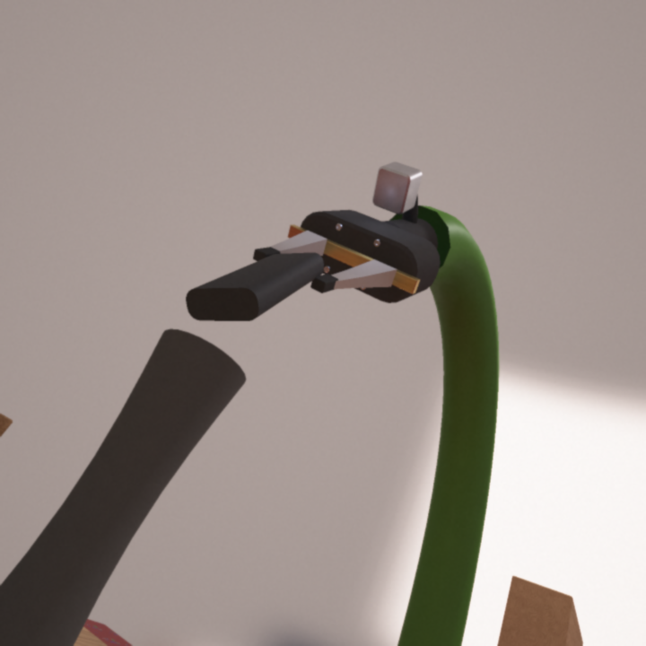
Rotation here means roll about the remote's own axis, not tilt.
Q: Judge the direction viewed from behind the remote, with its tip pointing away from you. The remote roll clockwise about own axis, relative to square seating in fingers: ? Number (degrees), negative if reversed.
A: 22
